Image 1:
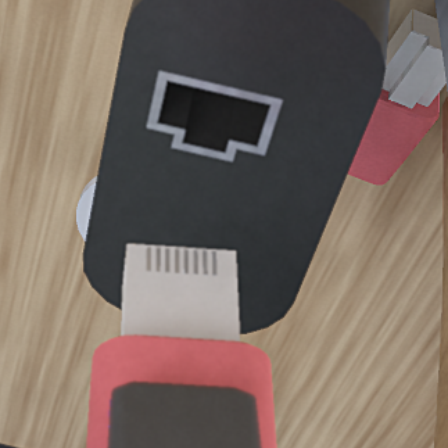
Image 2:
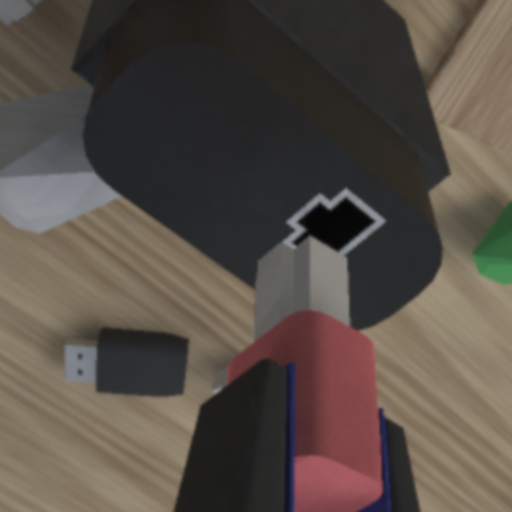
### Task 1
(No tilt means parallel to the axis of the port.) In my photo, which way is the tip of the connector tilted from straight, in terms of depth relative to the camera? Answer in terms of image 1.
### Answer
Away from the camera
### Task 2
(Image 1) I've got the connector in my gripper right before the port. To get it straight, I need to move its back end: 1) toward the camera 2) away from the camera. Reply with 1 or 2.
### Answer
2
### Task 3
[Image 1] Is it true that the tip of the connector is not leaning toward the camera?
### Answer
Yes
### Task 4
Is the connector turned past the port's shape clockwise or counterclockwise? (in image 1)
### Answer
counterclockwise
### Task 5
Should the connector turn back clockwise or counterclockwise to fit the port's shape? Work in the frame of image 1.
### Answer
clockwise
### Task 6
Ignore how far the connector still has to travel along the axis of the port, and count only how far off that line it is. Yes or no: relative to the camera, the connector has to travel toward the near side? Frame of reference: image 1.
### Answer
Yes
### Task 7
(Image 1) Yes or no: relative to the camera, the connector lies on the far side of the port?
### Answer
Yes
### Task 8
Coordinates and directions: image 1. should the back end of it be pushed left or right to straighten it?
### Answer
left
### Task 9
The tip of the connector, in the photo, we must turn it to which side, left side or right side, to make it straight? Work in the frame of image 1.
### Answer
right
